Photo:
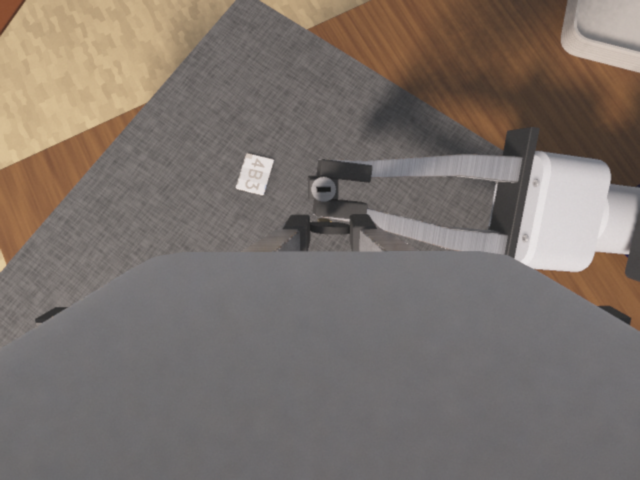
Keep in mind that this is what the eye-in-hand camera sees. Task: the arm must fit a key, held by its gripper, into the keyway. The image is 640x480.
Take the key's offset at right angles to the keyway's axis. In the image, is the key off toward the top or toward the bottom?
Bottom
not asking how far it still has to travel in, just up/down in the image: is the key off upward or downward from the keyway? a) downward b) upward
a
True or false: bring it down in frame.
False
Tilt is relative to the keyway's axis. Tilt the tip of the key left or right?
Right
